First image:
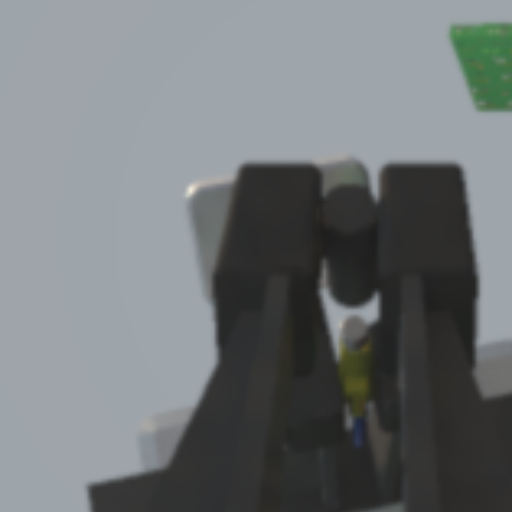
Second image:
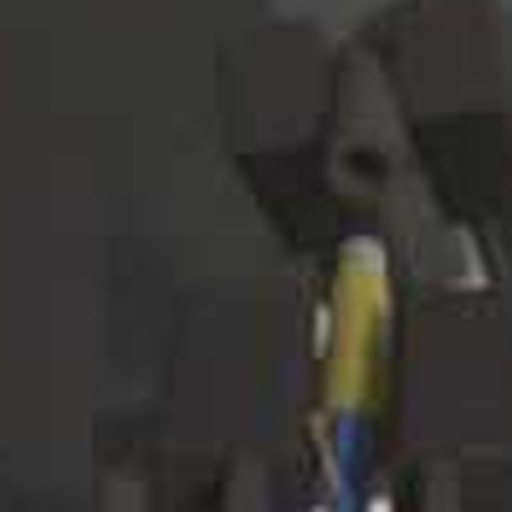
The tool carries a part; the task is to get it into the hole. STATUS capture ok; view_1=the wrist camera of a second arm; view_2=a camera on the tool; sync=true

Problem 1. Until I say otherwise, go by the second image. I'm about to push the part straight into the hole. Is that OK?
Yes. It's lined up and straight, so guide it straight in.
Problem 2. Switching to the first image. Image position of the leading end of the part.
(354, 327)
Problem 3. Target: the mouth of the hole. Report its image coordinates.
(352, 284)
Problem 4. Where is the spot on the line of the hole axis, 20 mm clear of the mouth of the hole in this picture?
(355, 334)
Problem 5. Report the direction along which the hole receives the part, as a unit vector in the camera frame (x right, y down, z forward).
[0.00, -0.42, -0.91]
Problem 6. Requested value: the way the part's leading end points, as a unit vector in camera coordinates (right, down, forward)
[0.00, -0.42, -0.91]
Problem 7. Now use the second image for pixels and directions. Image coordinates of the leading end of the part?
(360, 256)
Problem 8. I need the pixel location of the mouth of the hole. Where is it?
(363, 169)
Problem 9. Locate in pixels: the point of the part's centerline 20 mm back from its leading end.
(355, 381)
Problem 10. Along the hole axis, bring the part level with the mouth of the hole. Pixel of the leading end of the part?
(364, 168)
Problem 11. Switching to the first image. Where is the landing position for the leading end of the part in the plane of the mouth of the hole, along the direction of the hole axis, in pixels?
(352, 283)
